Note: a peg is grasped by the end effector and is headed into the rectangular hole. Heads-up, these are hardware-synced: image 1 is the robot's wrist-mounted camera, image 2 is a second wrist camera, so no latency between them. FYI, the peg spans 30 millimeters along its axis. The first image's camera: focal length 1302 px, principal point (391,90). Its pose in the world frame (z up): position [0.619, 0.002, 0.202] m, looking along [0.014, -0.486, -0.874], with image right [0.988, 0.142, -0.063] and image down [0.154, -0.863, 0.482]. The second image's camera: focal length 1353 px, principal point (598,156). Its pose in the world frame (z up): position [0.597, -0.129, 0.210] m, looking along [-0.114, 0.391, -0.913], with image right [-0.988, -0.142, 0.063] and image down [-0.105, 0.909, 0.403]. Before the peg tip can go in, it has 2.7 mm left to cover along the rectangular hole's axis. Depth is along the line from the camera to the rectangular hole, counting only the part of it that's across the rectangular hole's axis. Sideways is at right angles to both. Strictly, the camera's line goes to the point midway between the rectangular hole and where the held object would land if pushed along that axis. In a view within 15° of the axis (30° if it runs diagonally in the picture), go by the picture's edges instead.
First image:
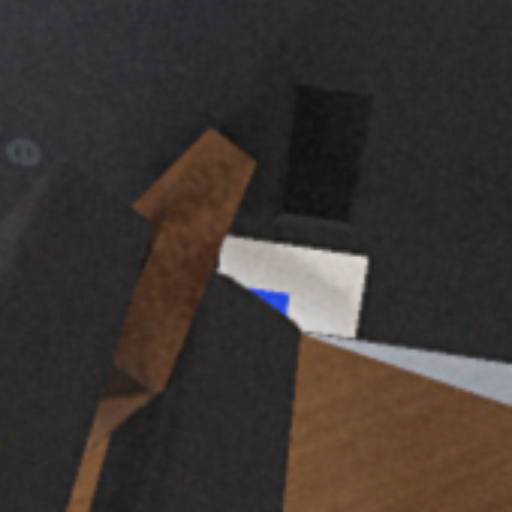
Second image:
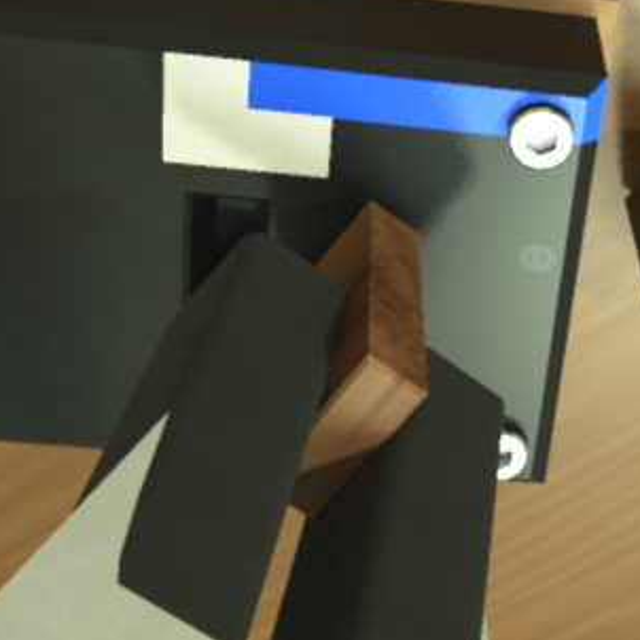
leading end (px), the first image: (194,181)
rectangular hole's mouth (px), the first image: (322,159)
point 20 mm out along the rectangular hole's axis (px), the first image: (295,288)
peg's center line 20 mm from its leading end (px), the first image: (126,325)
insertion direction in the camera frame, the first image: [0.06, -0.48, 0.87]
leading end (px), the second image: (350,267)
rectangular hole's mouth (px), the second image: (224,269)
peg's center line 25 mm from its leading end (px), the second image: (342,407)
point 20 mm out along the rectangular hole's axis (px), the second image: (177,389)
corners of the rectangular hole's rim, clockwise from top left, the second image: (190,197), (264,204), (257,338), (187,332)
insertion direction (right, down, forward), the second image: [-0.06, -0.40, 0.91]
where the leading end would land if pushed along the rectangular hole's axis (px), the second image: (353,254)
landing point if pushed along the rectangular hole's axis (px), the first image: (199,167)

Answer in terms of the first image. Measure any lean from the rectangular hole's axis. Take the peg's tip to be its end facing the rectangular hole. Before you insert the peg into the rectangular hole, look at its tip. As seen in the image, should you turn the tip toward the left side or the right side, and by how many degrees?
The left side, 3.8 degrees

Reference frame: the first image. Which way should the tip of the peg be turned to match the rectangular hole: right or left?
Left

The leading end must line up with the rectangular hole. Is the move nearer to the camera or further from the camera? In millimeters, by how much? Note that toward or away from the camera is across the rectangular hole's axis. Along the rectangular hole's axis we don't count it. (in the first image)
nearer, 4.6 mm

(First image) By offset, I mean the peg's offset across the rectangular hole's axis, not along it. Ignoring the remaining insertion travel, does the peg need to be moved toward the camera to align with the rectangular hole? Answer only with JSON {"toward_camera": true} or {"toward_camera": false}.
{"toward_camera": true}

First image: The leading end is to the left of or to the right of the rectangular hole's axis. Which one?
left

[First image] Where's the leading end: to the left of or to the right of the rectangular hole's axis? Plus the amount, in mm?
left, 11.2 mm

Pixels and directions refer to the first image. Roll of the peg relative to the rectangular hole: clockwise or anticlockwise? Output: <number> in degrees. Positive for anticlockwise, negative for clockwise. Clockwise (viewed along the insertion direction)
-33.2

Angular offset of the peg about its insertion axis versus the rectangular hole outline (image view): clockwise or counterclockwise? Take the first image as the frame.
clockwise

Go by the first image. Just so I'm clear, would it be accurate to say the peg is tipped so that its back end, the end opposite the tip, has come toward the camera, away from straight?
No

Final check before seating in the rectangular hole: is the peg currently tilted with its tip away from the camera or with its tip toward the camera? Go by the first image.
It is tilted with its tip 4.8° toward the camera.
